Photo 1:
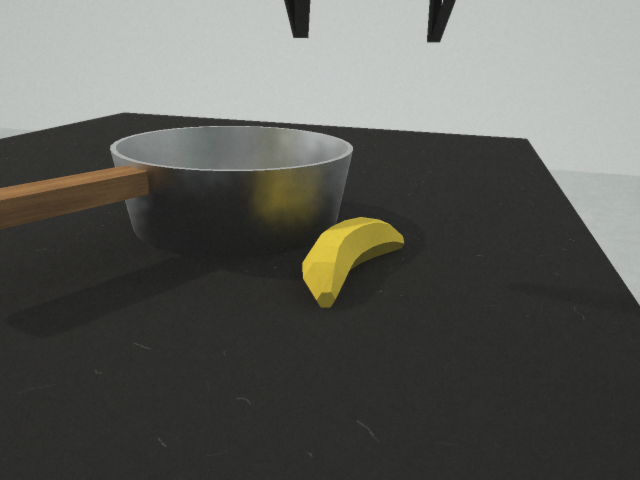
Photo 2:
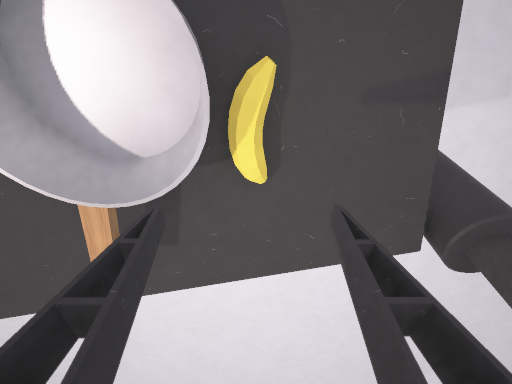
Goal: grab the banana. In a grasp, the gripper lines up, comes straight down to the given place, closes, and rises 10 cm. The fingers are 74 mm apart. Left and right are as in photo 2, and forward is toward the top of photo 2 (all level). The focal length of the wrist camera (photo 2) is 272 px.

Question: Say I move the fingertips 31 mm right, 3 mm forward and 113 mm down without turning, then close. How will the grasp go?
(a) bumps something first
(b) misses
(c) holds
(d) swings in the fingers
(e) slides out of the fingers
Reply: a

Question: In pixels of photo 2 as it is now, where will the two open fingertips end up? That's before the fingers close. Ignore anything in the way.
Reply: (241, 116) and (336, 118)

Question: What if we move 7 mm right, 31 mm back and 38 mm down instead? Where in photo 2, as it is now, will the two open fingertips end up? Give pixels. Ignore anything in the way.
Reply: (200, 213) and (319, 214)

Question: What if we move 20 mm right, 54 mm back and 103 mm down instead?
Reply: (229, 185) and (314, 186)

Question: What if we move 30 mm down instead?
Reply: (178, 177) and (317, 178)

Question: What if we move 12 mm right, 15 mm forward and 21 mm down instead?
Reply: (196, 161) and (350, 163)
